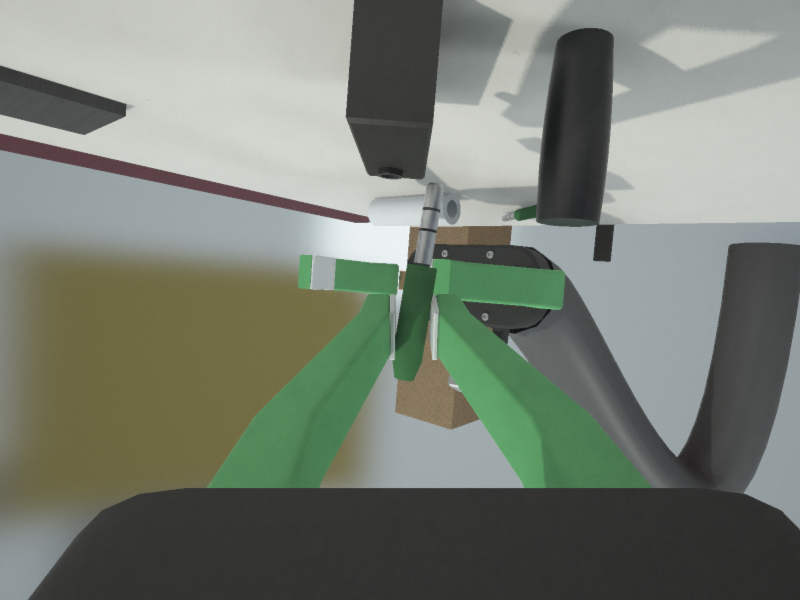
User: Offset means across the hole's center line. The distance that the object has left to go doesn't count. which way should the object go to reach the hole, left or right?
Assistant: left

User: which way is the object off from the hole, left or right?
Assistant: right

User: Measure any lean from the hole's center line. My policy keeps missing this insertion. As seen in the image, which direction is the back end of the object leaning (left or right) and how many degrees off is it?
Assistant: Left, 5 degrees
